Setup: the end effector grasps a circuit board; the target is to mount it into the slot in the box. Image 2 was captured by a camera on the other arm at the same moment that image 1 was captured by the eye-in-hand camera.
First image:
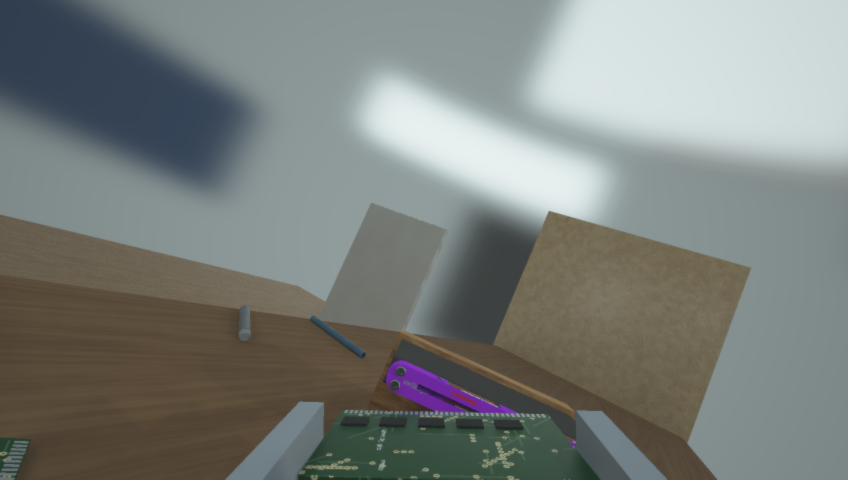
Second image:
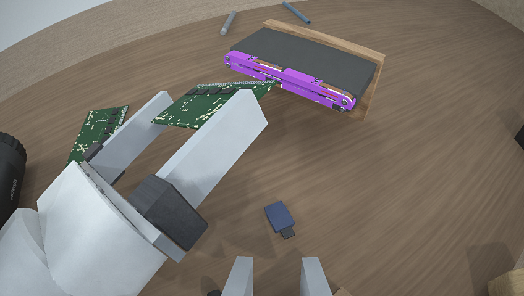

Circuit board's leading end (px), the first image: (444, 413)
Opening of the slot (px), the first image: (500, 424)
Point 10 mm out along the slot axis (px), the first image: (504, 433)
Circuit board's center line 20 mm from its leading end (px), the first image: (445, 434)
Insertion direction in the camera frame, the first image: [0.02, 0.10, 0.99]
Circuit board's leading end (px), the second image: (231, 82)
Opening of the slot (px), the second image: (283, 80)
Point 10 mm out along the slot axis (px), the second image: (276, 87)
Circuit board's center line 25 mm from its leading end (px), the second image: (208, 102)
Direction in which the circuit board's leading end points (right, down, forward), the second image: [0.56, -0.64, 0.53]
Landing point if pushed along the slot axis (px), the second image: (250, 68)
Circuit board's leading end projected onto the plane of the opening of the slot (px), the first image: (442, 396)

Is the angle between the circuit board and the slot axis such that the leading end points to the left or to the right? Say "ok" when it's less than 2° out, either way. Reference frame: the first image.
ok

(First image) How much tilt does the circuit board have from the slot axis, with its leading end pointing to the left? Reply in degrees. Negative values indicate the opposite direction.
0

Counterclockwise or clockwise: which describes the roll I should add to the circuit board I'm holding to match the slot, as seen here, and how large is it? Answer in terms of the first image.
Clockwise, 23°.

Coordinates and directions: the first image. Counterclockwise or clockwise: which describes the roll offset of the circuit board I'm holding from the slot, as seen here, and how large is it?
Counterclockwise, 23°.

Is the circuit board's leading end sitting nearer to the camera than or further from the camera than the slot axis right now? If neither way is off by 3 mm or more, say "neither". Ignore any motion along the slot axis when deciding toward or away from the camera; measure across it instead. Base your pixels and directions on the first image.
Nearer

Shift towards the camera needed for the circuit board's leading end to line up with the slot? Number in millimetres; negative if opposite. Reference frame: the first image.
-19.3

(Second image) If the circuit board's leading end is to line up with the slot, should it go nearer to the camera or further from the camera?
Nearer
